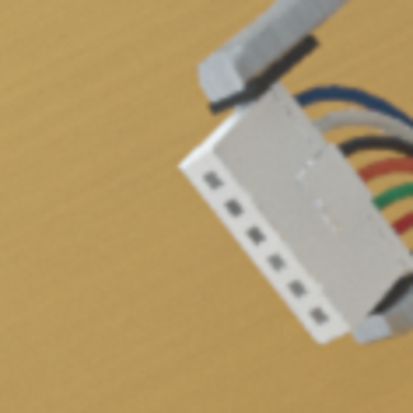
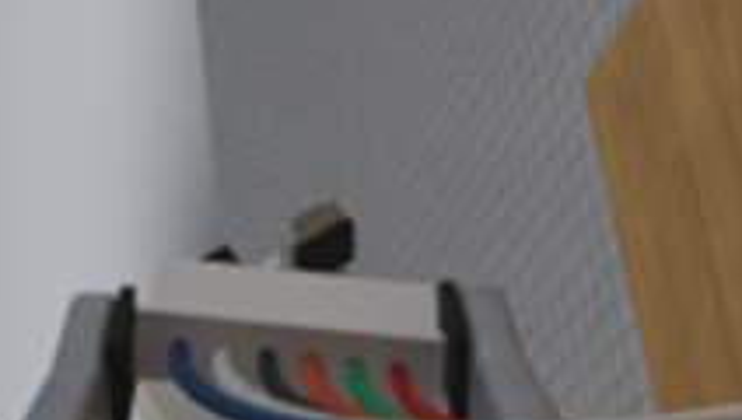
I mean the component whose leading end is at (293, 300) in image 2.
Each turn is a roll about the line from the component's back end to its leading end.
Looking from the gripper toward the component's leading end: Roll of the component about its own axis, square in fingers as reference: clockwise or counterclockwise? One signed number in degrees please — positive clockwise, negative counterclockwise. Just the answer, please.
7
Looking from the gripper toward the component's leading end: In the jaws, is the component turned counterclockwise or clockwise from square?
clockwise
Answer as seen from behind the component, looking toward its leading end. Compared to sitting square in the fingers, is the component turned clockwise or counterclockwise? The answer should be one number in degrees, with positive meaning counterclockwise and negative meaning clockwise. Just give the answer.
-7
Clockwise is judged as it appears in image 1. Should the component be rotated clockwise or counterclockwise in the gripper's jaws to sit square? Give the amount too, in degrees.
7° clockwise
